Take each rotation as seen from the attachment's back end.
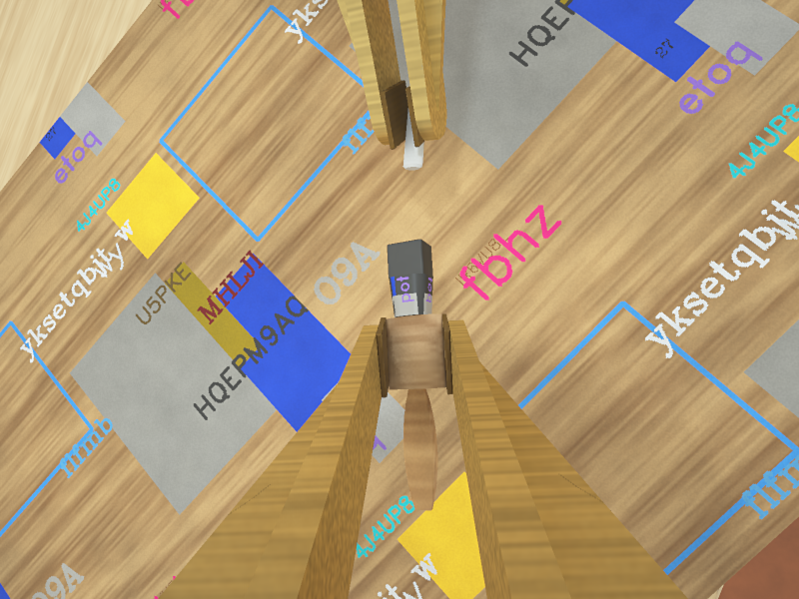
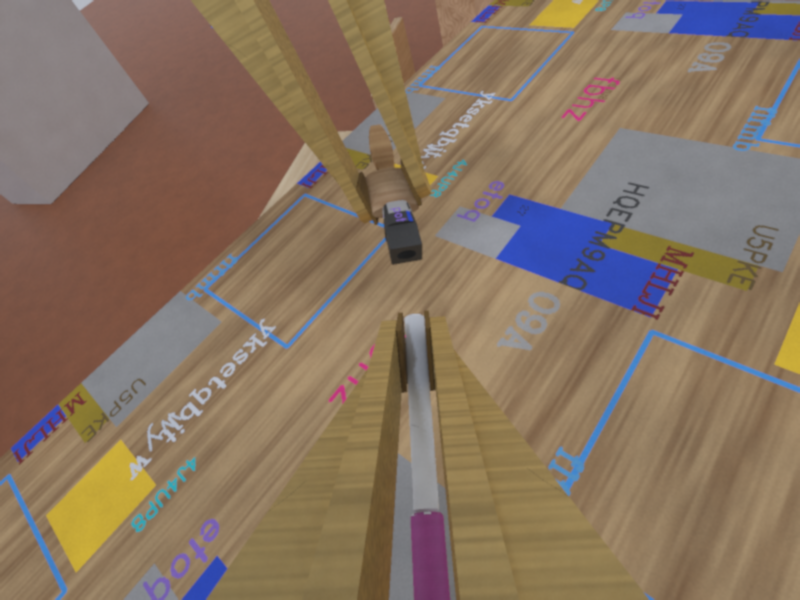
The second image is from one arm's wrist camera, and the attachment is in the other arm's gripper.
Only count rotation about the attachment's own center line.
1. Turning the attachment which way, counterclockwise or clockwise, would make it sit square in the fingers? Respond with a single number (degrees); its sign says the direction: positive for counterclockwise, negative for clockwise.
-20
